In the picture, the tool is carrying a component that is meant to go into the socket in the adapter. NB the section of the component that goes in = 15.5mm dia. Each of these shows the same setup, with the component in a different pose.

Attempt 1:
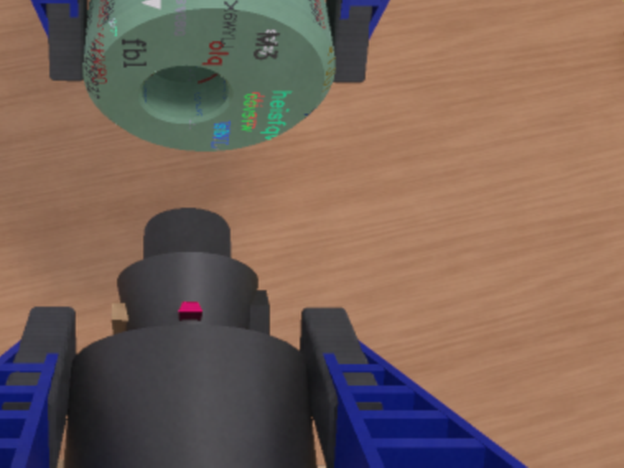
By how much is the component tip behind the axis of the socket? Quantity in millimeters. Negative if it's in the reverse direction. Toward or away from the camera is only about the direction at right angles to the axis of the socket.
0.0

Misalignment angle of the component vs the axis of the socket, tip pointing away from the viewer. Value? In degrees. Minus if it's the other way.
0
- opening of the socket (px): (185, 96)
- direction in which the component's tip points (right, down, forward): [0.00, -0.77, 0.63]

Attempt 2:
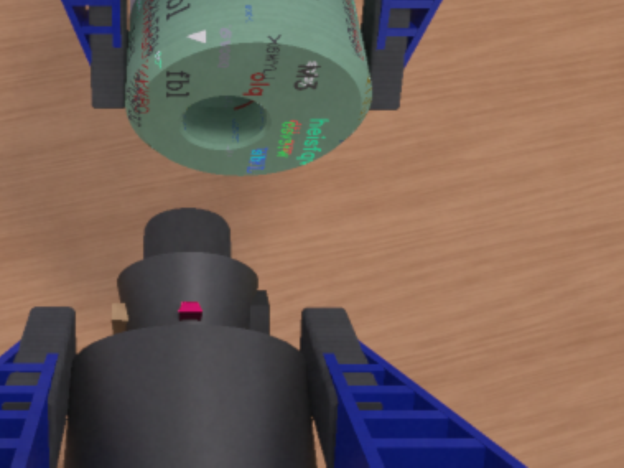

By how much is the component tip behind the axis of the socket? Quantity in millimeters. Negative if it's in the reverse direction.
-7.0

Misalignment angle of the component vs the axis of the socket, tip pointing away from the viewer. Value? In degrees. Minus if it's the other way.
0
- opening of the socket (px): (224, 124)
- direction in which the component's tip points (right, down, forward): [0.00, -0.77, 0.63]

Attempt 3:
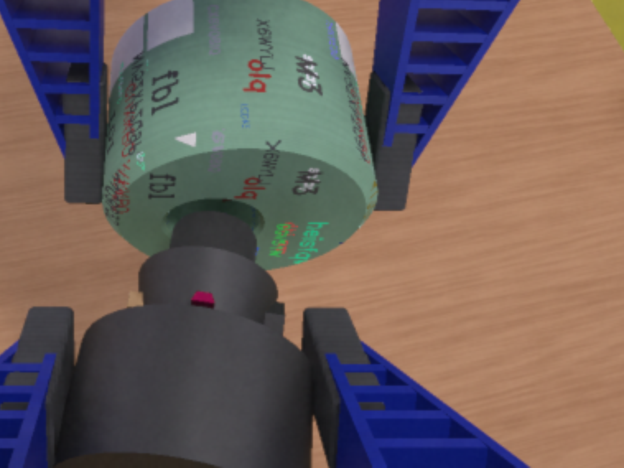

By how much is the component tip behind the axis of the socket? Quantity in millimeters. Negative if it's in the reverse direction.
-2.4

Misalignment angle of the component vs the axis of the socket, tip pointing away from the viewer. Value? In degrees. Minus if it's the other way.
7
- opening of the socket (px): (212, 224)
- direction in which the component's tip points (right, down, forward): [0.15, -0.68, 0.71]

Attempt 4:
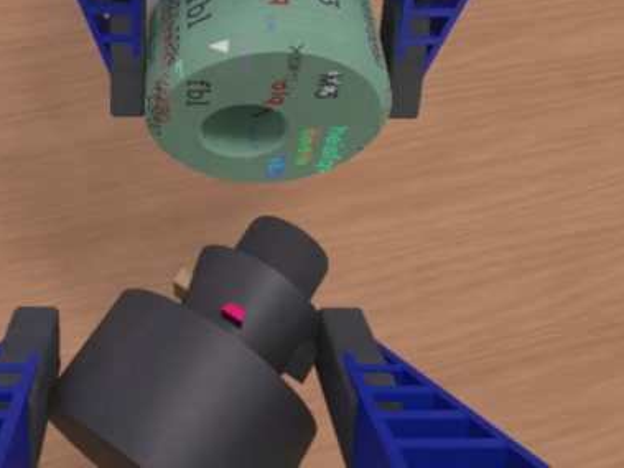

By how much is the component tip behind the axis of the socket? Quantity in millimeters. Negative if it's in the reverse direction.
-7.8
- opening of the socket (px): (244, 132)
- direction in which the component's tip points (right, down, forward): [0.56, -0.67, 0.49]

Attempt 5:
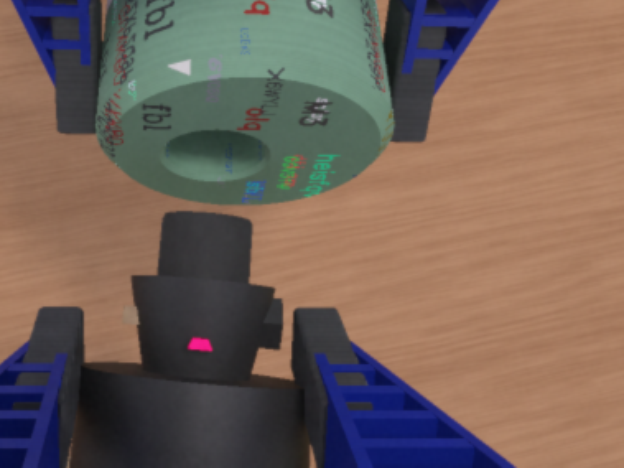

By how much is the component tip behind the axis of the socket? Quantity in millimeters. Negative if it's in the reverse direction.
3.5

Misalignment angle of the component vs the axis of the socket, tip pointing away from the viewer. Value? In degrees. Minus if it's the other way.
-16
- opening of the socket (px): (215, 157)
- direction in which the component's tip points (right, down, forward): [0.09, -0.95, 0.29]

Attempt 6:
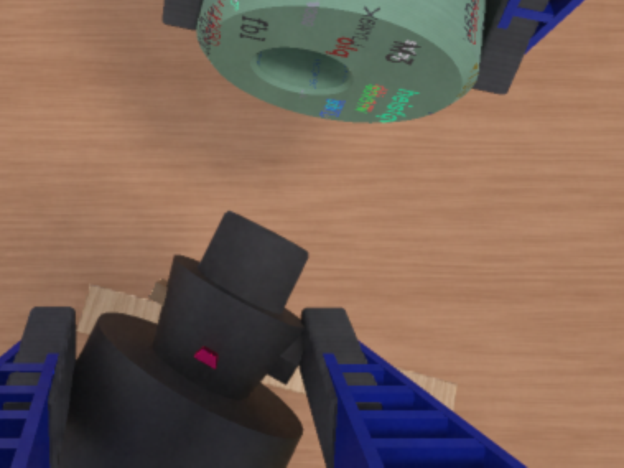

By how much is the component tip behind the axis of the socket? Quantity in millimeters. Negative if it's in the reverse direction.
-4.3

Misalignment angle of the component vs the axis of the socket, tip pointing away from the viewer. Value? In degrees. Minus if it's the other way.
-16
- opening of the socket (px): (301, 72)
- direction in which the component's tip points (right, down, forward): [0.45, -0.89, 0.08]

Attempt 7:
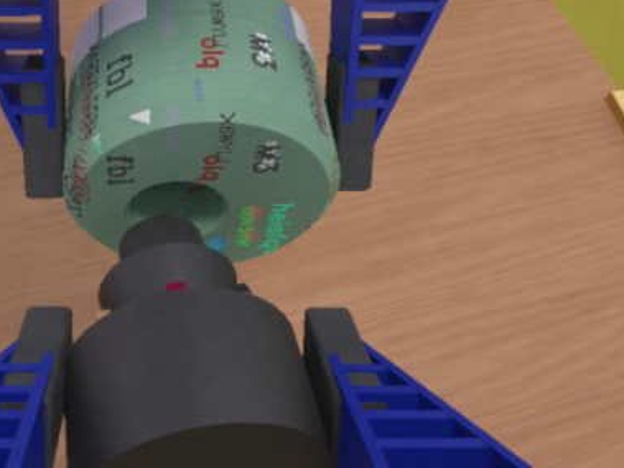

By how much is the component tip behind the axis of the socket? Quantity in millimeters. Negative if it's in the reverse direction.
3.5

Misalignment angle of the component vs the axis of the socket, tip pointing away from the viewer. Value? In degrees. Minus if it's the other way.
10
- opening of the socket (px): (176, 212)
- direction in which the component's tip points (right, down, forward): [-0.15, -0.59, 0.79]
